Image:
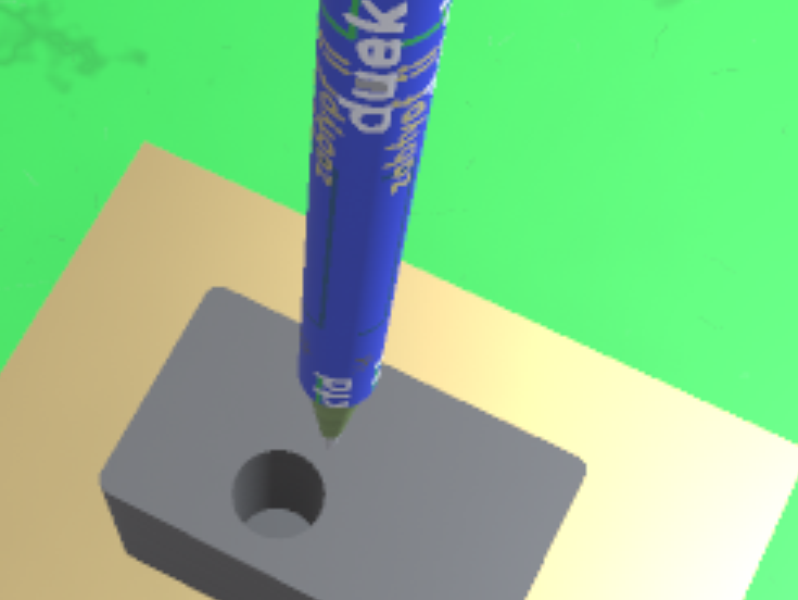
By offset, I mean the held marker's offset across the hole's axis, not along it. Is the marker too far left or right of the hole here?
right
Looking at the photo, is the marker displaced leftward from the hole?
No
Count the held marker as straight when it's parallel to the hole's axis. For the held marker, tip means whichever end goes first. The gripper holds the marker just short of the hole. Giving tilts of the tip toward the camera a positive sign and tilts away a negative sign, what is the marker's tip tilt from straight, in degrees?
+2.6°
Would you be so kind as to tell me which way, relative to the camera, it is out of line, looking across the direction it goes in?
Away from the camera
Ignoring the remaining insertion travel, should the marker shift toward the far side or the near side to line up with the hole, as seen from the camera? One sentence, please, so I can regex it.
It should shift toward the near side.
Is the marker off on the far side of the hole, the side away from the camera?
Yes
